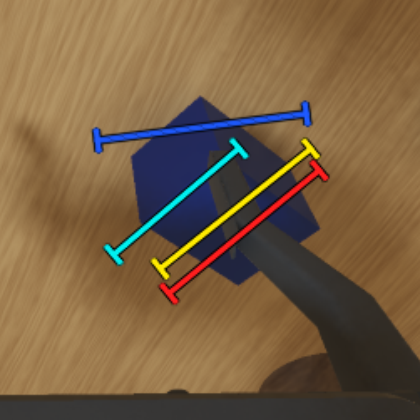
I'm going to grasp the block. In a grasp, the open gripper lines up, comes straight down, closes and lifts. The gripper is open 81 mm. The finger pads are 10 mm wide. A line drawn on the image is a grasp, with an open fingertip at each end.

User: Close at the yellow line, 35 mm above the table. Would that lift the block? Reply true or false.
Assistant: true
